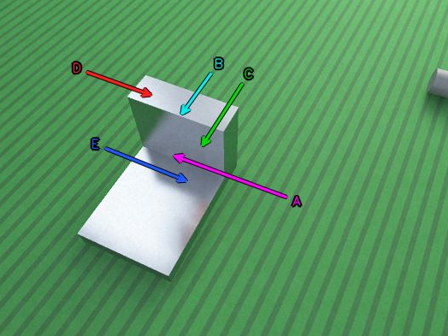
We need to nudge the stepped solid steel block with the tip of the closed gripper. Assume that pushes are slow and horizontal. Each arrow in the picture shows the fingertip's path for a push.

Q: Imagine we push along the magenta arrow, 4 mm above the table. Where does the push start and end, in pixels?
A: From (286, 197) to (175, 156)

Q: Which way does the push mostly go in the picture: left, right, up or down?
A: left

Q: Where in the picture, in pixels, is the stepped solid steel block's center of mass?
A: (174, 165)

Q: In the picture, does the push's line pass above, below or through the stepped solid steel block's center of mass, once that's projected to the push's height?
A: Above it

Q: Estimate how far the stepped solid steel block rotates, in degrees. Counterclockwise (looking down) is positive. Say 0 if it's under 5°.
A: 33
